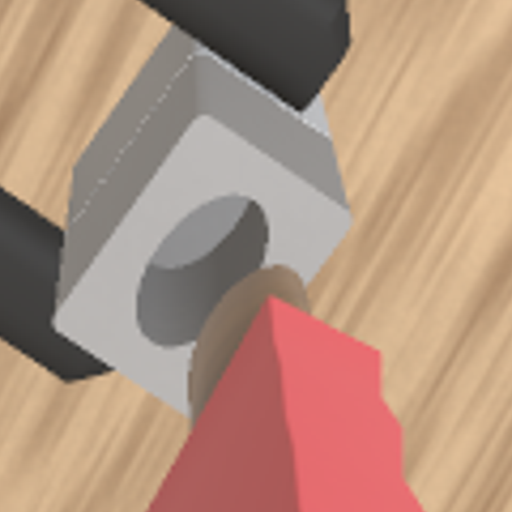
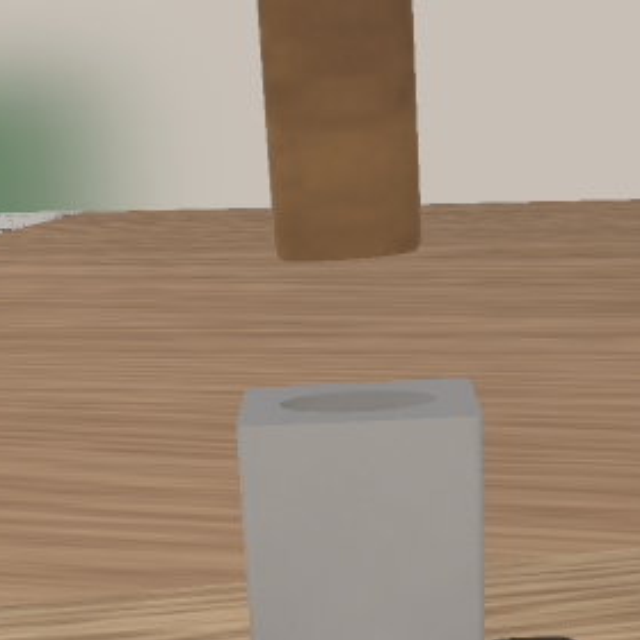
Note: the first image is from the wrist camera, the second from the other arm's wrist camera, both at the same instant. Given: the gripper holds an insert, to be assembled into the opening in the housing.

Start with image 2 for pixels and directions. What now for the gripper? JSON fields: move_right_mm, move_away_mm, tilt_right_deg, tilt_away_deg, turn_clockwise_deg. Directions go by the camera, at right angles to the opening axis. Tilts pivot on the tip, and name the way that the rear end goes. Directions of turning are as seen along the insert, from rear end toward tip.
{"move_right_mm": 0.2, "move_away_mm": -2.6, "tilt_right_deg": 1, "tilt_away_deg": 0, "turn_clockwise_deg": 7}
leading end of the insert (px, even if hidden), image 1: (247, 341)
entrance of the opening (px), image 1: (201, 271)
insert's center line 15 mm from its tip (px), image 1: (258, 430)
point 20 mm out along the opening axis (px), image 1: (207, 382)
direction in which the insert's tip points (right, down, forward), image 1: [0.01, -0.32, 0.95]
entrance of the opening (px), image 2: (357, 401)
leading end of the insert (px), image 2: (348, 254)
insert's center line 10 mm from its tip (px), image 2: (339, 88)
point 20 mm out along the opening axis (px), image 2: (344, 68)
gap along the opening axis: 8.8 mm
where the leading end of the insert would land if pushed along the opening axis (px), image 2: (354, 391)
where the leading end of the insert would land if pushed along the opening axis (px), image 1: (242, 295)
